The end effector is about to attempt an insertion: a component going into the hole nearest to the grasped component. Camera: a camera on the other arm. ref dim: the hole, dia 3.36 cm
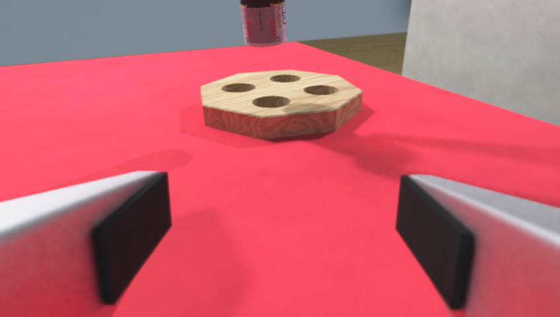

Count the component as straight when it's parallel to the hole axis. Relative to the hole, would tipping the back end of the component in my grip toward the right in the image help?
Yes

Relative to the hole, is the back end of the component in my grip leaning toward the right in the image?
No

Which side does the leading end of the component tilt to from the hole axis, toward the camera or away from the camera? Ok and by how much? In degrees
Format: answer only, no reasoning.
away, 6°

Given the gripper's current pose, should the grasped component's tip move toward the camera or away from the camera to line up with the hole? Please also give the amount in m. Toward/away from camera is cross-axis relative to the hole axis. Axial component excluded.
Hard to tell from this view: probably between 0.0040 m toward and 0.0090 m away. A closer look or another angle would help.
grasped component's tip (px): [266, 41]
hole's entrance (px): [271, 101]
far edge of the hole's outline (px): [271, 95]
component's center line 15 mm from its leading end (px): [264, 21]
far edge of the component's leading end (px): [265, 36]
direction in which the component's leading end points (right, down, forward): [0.06, 0.84, 0.55]
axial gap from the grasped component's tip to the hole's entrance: 0.0501 m
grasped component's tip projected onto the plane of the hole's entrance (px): [268, 102]
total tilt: 7°
